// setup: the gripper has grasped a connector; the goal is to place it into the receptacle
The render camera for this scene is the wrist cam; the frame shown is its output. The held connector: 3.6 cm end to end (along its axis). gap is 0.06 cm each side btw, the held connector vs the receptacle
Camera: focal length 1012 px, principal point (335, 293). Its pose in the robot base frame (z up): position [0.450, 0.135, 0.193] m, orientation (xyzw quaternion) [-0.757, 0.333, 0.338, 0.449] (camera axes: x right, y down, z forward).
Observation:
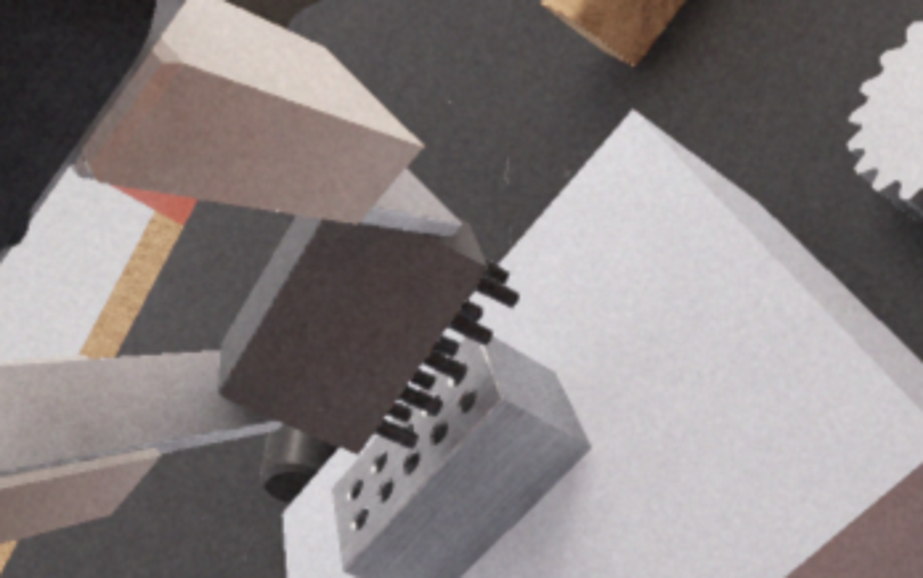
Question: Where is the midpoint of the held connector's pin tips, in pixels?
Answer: (458, 361)
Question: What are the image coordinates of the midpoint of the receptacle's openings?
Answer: (408, 447)
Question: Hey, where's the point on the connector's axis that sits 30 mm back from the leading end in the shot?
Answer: (308, 290)
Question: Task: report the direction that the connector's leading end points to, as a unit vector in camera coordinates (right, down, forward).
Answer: [0.87, 0.41, 0.27]
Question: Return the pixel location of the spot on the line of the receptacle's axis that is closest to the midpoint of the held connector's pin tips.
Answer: (387, 437)
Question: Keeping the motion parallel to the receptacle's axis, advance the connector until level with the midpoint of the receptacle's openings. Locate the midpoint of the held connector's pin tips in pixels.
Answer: (479, 372)
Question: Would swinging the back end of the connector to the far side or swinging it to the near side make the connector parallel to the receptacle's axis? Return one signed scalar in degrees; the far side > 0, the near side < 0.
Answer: -6
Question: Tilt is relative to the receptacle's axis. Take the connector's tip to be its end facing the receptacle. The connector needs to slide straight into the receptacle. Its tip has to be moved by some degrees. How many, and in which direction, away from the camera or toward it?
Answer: 6 degrees, away from the camera.
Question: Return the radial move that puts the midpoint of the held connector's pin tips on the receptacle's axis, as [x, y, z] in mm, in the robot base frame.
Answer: [-20.1, 4.5, 0.0]
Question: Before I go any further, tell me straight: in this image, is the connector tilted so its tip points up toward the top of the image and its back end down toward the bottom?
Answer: Yes
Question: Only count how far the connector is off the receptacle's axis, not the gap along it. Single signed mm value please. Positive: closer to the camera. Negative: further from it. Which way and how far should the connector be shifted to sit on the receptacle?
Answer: -10.0
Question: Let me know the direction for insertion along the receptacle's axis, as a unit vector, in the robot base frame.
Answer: [0.00, 0.00, -1.00]
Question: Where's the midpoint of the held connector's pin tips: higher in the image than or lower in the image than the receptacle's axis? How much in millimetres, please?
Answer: Higher, 18.0 mm
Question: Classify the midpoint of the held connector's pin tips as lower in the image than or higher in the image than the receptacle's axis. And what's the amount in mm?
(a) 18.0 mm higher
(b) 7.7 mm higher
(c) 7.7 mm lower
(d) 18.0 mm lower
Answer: a
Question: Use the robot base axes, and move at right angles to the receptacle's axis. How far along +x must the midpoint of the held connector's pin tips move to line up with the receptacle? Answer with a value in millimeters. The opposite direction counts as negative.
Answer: -20.1
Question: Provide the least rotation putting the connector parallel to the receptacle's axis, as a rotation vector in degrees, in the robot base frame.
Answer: [5, 5, 0]
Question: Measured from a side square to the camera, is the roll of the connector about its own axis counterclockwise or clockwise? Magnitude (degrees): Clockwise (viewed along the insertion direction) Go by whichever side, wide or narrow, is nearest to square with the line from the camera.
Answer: Clockwise, 24°
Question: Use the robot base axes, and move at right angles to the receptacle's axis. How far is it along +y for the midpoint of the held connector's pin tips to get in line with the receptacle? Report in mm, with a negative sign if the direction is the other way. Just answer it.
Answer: 4.5
